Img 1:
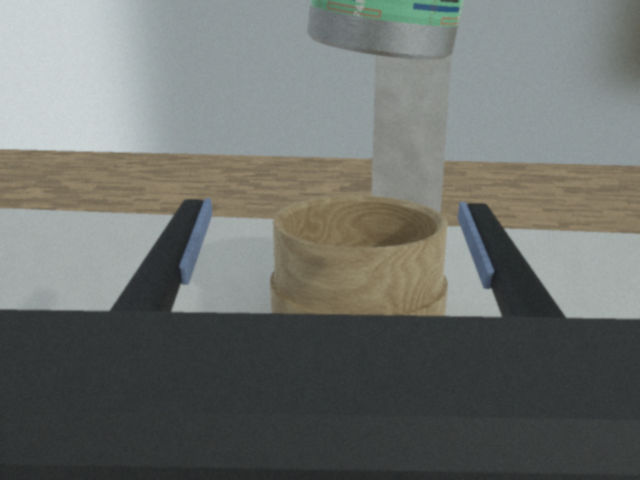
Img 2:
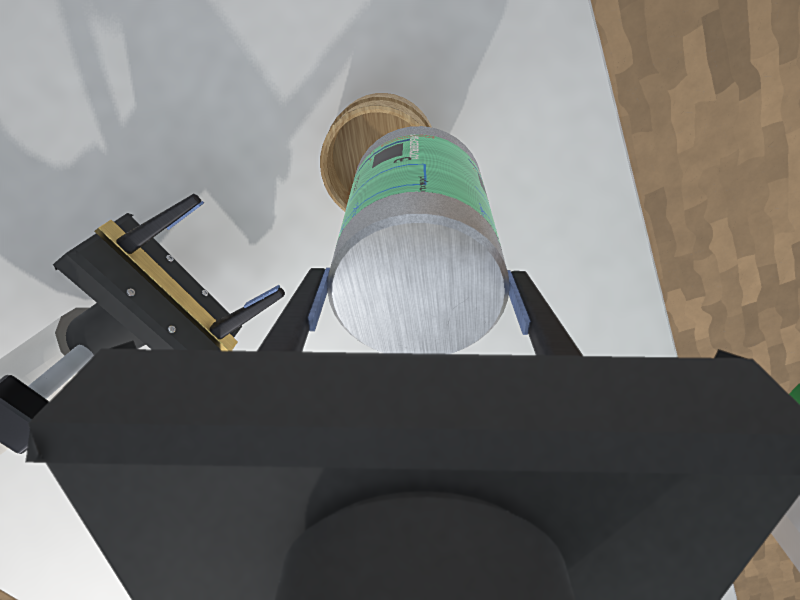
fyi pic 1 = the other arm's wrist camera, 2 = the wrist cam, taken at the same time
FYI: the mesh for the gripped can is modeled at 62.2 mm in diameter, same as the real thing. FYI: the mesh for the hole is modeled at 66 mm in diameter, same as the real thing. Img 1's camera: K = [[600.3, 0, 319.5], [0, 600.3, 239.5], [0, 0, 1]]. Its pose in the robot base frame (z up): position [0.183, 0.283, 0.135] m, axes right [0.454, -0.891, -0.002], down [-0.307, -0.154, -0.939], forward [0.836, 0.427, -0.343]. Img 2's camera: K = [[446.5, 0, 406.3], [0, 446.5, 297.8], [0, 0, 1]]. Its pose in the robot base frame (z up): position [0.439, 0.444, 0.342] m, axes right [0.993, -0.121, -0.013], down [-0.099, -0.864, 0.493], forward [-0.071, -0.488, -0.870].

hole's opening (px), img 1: (359, 218)
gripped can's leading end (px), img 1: (378, 46)
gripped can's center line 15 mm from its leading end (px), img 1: (384, 8)
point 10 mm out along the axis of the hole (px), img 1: (359, 196)
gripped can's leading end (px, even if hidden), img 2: (417, 189)
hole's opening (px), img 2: (378, 168)
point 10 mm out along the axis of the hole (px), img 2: (377, 172)
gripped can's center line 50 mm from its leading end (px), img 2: (417, 242)
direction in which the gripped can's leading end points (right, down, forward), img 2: [0.02, -0.62, 0.78]
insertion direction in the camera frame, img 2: [0.01, -0.49, 0.87]
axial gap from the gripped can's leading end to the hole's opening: 69.4 mm
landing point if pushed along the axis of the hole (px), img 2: (416, 158)
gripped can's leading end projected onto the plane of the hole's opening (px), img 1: (374, 202)
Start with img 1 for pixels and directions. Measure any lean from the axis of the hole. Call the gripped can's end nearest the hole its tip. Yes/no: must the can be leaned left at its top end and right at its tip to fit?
yes
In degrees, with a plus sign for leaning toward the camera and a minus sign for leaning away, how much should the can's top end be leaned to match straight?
-5°
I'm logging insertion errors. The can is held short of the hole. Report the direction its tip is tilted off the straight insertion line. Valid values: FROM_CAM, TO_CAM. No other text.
FROM_CAM
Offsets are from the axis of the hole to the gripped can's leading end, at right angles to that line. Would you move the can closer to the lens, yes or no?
Yes
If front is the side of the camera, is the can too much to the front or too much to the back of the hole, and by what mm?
Too much to the back, 24.4 mm.
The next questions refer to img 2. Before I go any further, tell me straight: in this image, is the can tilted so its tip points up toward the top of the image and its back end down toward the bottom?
Yes
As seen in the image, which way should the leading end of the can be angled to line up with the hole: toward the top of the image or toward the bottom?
bottom
